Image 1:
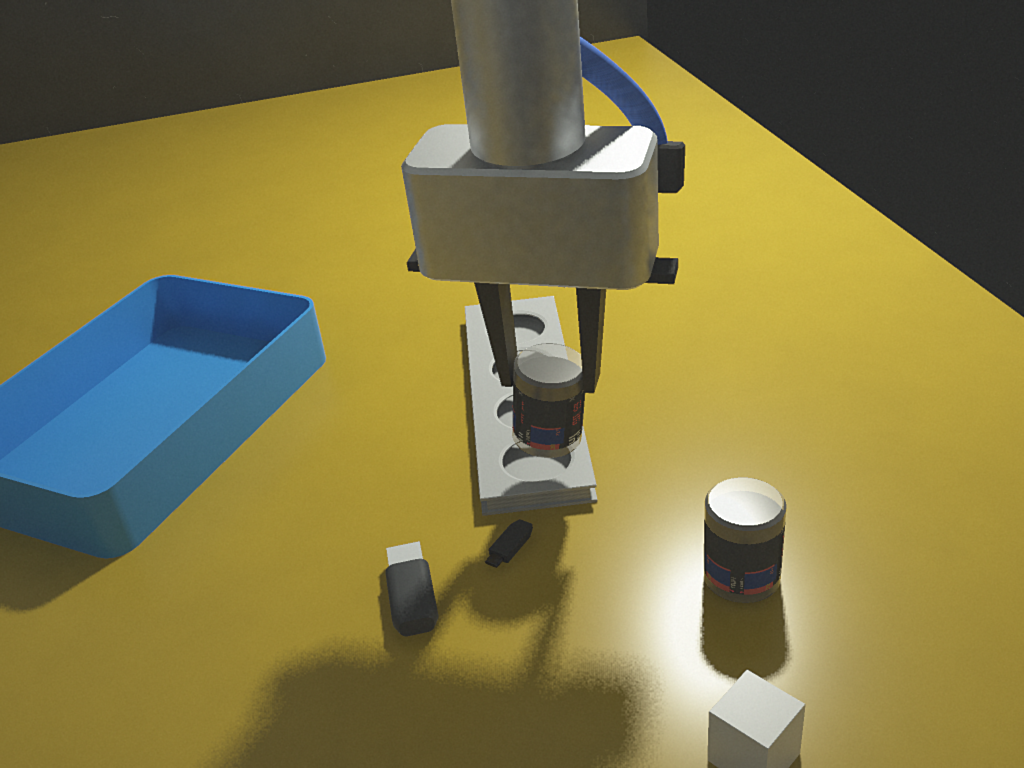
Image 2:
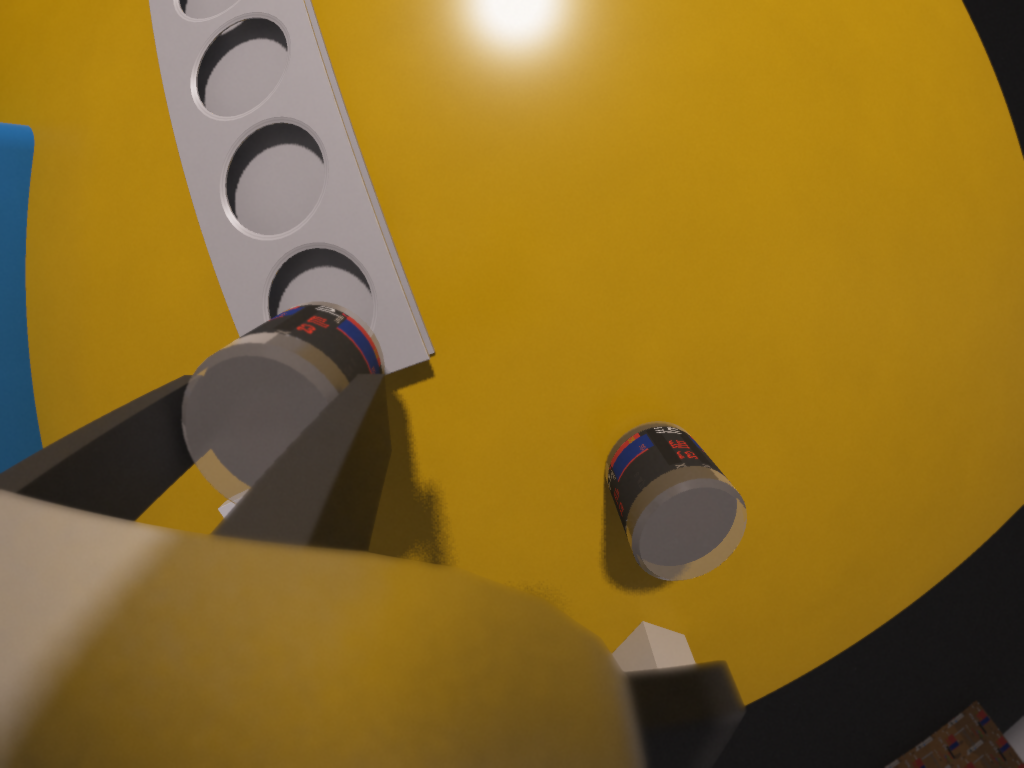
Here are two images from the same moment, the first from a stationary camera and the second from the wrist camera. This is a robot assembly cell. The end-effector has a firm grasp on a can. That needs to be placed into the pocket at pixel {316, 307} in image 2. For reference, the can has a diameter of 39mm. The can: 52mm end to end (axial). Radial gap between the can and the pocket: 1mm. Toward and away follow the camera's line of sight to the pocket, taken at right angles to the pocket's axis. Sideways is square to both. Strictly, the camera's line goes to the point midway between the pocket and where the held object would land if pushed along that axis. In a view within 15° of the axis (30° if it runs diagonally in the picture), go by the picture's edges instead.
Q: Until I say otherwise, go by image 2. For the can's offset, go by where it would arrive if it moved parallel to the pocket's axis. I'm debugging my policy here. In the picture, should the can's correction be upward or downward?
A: Upward
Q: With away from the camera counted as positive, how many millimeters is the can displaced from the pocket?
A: -5.0 mm
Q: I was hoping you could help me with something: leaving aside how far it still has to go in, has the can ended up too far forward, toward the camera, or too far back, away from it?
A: forward
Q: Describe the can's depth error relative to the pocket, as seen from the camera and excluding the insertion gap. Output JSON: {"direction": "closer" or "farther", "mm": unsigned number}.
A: {"direction": "closer", "mm": 5.0}
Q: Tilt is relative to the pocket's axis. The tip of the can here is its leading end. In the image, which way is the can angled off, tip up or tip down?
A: Tip up
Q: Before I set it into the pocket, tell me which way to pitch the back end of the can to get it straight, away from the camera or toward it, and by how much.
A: Away from the camera by 6°
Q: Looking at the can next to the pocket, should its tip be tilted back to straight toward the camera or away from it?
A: Its tip should be tilted back toward the camera.
